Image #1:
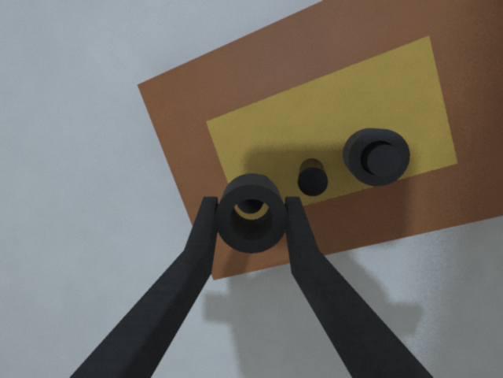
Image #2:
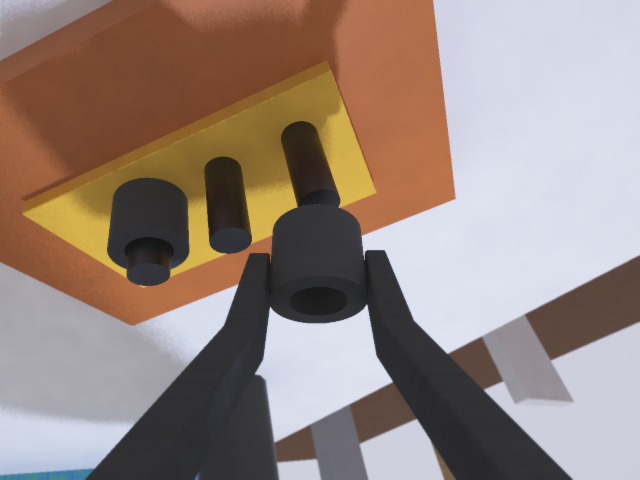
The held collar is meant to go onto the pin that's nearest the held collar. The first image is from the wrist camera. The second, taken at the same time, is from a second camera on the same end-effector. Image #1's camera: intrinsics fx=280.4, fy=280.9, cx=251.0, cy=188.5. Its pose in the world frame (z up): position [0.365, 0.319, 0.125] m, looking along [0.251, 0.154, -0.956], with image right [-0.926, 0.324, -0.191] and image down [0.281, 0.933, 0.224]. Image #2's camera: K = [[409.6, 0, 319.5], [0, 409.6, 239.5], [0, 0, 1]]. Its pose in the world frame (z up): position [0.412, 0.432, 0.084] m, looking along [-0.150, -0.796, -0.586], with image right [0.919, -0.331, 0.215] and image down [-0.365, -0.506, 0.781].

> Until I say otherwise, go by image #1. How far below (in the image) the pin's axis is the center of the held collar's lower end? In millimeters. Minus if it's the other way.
-1.7

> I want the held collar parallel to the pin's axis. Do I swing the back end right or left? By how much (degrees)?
11° left
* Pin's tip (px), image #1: (249, 200)
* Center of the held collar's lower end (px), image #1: (251, 202)
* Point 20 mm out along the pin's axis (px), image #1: (238, 214)
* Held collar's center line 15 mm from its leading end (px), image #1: (251, 213)
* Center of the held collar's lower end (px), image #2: (316, 232)
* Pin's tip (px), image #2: (319, 204)
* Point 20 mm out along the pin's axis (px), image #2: (335, 261)
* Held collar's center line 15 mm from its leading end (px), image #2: (317, 279)
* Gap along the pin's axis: 8.5 mm
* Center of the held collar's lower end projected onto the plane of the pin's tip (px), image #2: (310, 210)
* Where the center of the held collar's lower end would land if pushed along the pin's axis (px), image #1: (255, 197)

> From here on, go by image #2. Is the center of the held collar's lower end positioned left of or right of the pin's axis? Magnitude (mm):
2.8 mm left

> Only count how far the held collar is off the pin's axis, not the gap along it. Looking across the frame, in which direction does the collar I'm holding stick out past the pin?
To the left.
